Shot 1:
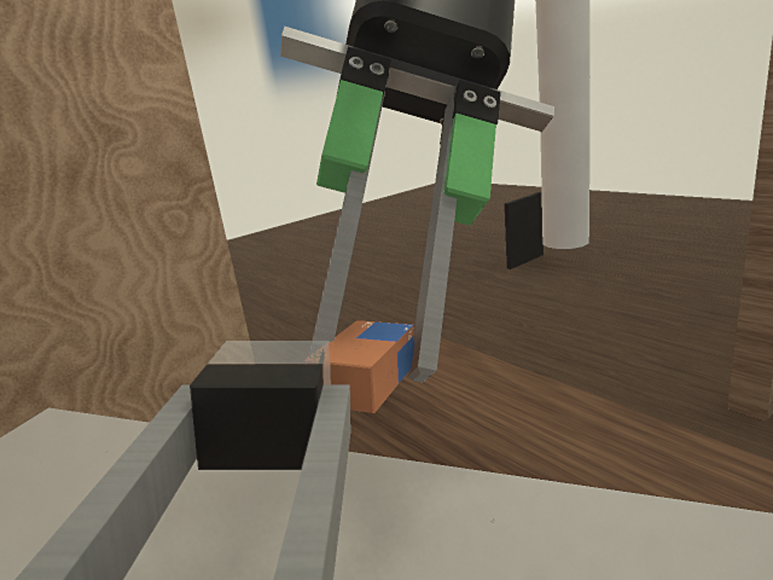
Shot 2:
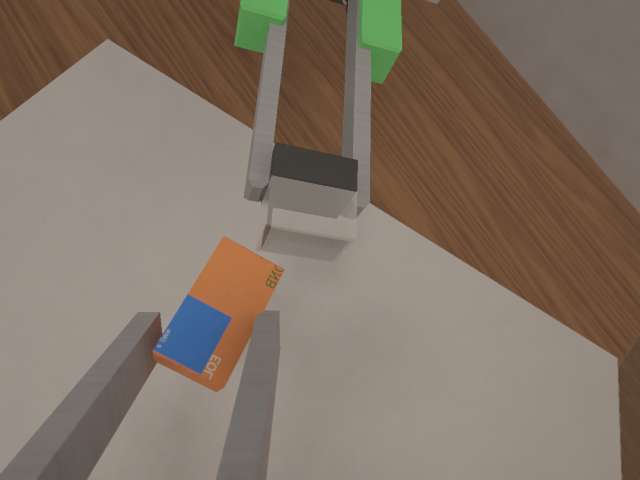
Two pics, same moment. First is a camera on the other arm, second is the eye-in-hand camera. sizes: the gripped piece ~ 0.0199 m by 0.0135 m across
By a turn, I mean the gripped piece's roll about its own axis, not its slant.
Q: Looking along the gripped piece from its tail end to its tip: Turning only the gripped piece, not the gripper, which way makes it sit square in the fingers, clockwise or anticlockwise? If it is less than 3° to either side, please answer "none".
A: Anticlockwise
